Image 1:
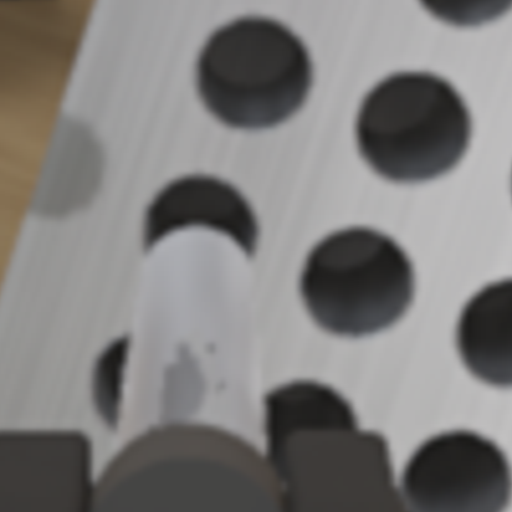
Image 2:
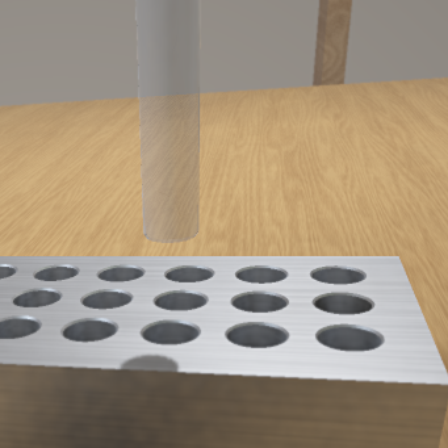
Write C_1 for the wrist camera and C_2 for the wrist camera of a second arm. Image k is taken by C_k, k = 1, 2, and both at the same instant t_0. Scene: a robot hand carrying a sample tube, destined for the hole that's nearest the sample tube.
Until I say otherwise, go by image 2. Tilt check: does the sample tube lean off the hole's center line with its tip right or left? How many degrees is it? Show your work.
Tip at [171, 235]
30 mm back along its center line: [169, 95]
If it were straight, that would be at [169, 95]
The difference has a component of 0.1 px left
At about 4.84 px/mm, that's 0.1 / 4.84 = 0.0 mm
Its rear end leans asin(0.0 / 30) = 0° that way
=> 0 deg
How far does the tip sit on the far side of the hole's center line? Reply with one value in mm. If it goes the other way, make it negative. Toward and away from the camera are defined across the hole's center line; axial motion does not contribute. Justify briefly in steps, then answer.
Image 2: tip at [171, 235], hole at [170, 331]
Image 1: tip at [196, 281], hole at [199, 232]
Let g be the gap along the axis, d the offset away from image 2's camera, and s the offset to the right in image 2
s ≈ 0.5 mm
In image 2 it looks 22.2 mm out along the axis: 0.91 g + 0.42 d = 22.2
In image 1 it looks -0.1 mm across the axis (right is positive): 0.99 d - 0.15 s = -0.1
Solving: g = 24.4 mm, d = 0.0 mm
=> 0.0
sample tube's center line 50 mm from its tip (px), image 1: [192, 410]
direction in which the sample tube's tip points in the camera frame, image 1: [-0.07, -0.17, 0.98]
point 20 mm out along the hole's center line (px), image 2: [169, 253]
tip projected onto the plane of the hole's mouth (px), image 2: [172, 331]
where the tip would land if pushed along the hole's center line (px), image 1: [198, 235]
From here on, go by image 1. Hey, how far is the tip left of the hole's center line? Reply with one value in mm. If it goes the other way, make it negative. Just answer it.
0.1
